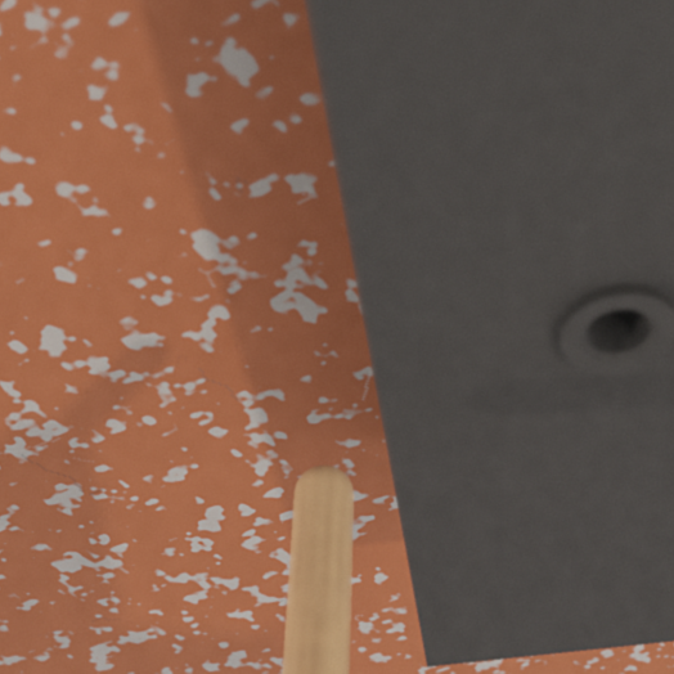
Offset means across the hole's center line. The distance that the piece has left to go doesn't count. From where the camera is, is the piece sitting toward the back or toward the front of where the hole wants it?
back
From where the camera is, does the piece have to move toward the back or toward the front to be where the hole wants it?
front
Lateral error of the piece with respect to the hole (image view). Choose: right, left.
Left
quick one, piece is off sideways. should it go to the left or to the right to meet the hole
to the right
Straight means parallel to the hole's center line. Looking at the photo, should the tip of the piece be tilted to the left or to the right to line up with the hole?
To the left.
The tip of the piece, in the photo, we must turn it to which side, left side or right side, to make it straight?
left
